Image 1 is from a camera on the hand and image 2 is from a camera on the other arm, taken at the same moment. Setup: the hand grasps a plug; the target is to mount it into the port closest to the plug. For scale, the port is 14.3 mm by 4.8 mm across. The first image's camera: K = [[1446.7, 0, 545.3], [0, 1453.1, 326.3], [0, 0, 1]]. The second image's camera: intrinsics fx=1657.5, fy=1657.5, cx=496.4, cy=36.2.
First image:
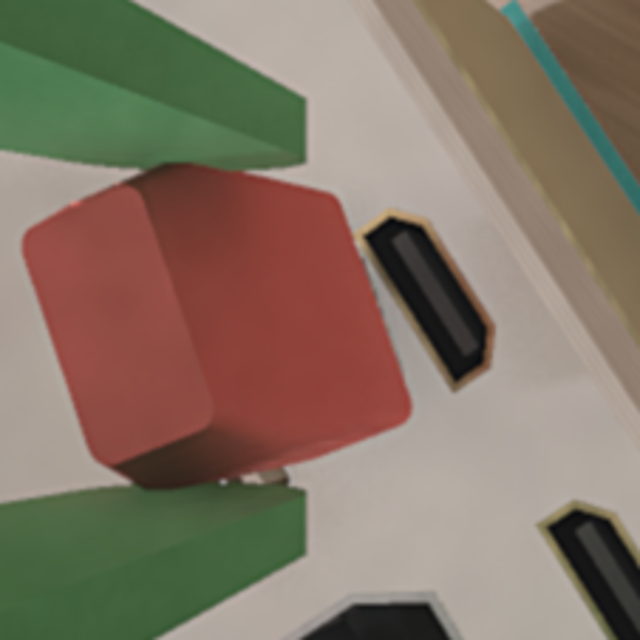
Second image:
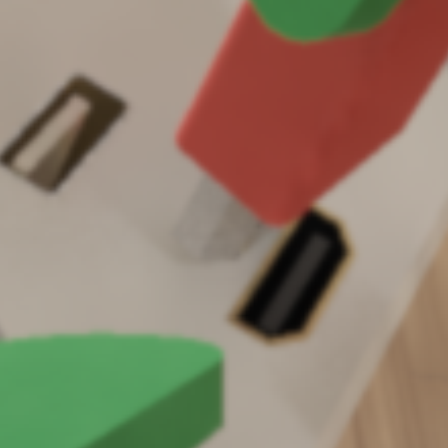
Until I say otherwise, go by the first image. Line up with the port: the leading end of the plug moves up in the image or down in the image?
up
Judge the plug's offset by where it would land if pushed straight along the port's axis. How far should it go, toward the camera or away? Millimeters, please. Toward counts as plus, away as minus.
+5.1 mm
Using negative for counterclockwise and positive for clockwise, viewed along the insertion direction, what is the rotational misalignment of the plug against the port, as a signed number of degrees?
+13°
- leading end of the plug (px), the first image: x=361, y=326
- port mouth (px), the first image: x=431, y=292
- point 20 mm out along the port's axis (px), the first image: x=339, y=285
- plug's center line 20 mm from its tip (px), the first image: x=253, y=326
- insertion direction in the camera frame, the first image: [0.23, 0.00, 0.97]
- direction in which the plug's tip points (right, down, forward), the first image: [0.23, 0.00, 0.97]
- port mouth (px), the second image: x=299, y=275
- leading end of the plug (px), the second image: x=248, y=213
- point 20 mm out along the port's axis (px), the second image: x=407, y=102
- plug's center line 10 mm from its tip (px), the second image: x=297, y=127
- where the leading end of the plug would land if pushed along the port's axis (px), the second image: x=238, y=231
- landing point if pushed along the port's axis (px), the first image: x=370, y=326
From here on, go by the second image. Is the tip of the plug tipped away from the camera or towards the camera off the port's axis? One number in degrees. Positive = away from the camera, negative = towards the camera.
0
